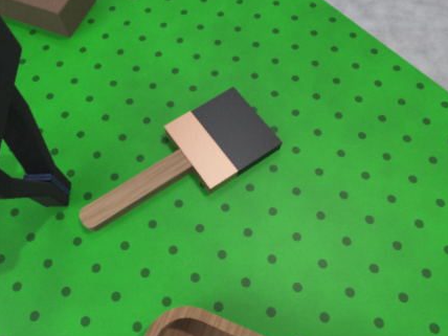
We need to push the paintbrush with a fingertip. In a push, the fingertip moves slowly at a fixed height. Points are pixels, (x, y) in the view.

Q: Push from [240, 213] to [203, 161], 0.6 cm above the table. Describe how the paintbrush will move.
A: It slides along with almost no turn.
